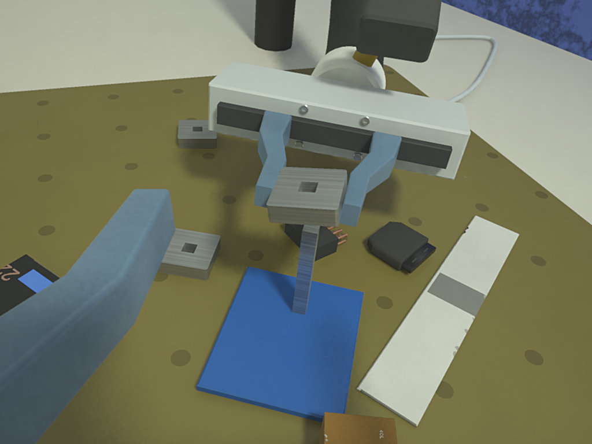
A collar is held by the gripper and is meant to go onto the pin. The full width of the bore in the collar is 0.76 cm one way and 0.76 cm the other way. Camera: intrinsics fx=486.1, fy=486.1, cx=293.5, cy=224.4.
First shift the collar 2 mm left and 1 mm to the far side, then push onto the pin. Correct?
No. That move goes the wrong way. Swing the collar's tail end 10° right, pivoting on its bottom. Move the collar 2 mm right and 1 mm to the far side. Then guide it straight on.
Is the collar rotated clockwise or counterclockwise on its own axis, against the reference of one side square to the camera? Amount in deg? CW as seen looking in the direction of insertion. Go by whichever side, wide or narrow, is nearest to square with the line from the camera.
clockwise, 13°
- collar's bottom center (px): (309, 203)
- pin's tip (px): (311, 227)
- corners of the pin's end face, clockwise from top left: (305, 221), (320, 224), (317, 234), (302, 230)
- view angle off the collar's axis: 54°
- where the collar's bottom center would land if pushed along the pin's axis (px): (306, 228)
